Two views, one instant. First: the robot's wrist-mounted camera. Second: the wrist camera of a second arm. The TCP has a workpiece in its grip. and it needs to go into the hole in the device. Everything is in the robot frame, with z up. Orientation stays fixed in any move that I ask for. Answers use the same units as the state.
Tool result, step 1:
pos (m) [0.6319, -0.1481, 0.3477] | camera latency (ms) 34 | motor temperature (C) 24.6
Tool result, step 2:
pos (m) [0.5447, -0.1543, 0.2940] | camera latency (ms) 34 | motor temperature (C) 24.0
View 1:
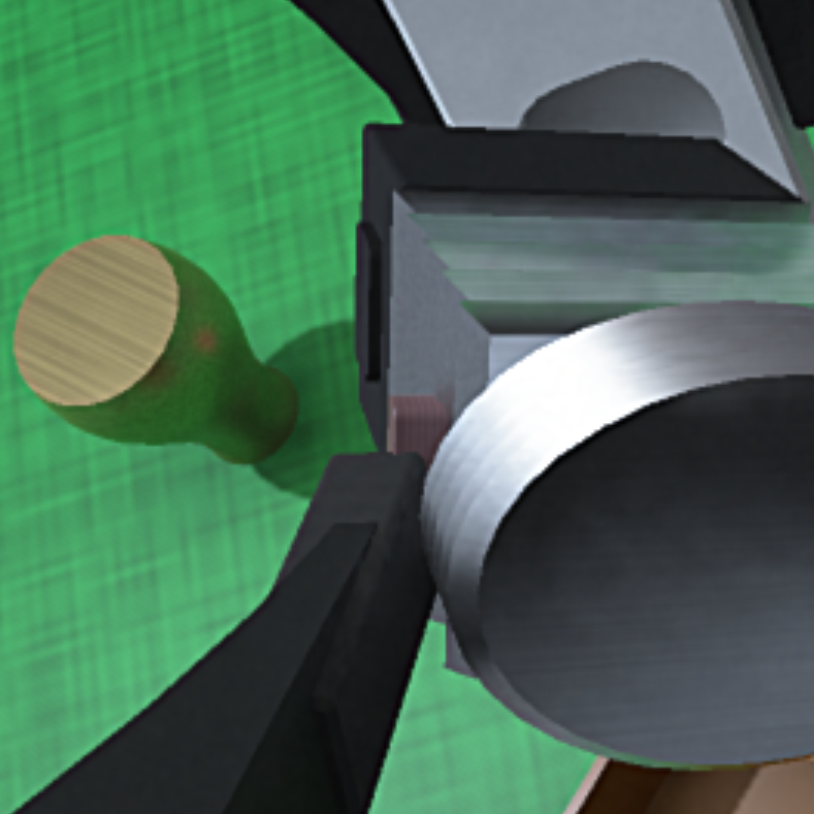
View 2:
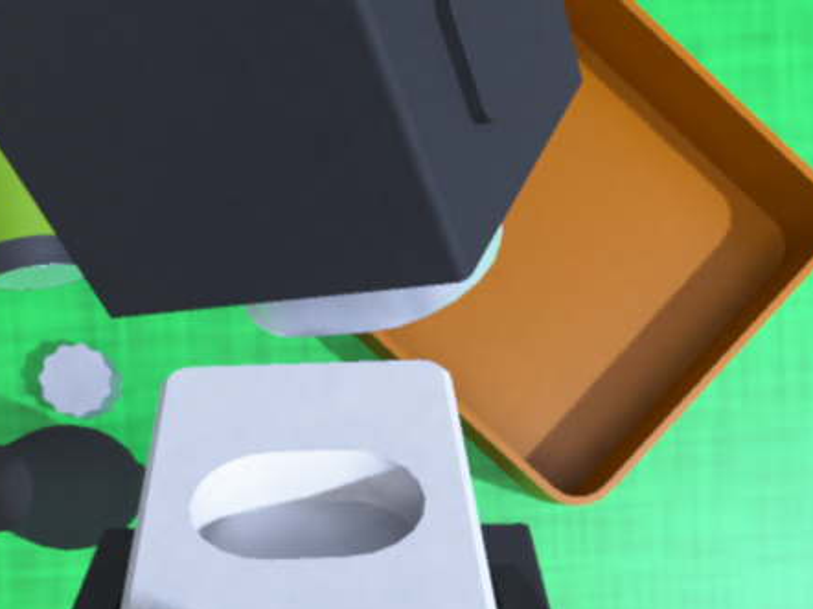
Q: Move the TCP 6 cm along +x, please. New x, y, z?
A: [0.6047, -0.1543, 0.2940]
